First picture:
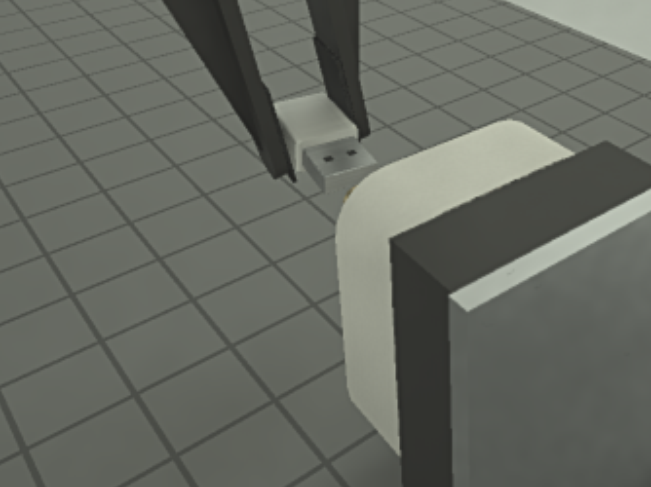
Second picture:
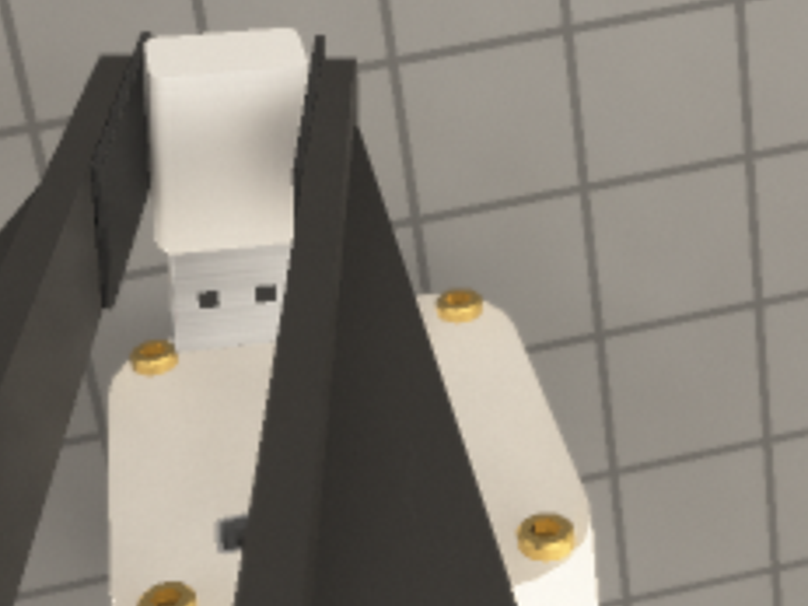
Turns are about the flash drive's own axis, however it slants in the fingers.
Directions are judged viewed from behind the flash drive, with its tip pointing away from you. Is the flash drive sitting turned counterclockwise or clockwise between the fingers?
Counterclockwise
